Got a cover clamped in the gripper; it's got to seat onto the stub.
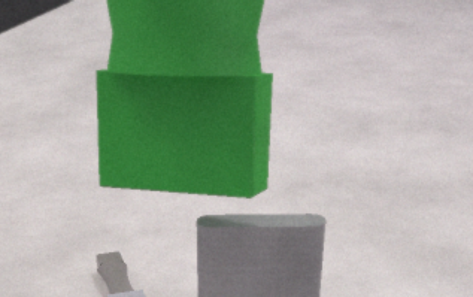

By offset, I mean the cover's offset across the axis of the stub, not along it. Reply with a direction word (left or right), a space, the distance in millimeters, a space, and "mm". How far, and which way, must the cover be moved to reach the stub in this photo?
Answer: right 14.8 mm
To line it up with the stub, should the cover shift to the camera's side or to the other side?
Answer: the camera's side
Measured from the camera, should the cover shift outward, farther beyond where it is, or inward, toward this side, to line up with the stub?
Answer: Inward
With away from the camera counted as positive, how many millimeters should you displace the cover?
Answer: -1.0 mm
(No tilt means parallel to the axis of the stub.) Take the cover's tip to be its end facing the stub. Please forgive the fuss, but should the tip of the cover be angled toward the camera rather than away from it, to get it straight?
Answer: No
